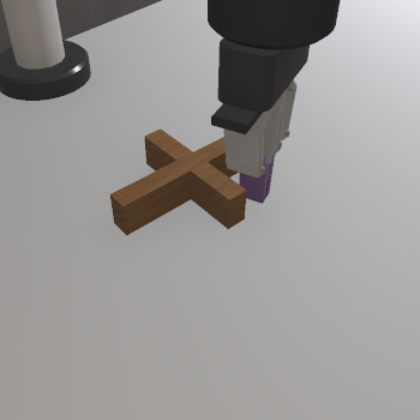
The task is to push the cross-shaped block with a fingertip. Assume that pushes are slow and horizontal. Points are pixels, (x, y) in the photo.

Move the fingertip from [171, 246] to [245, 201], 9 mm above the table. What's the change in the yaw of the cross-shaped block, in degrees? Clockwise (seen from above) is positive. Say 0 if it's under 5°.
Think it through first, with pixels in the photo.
In the photo, it goes mostly right.
The center of mass is at [192, 175]. Projected to the push's height, it's at [192, 180].
The push's line passes below the center of mass.
Pushing right, below the center of mass, turns it counterclockwise.
Answer: -28
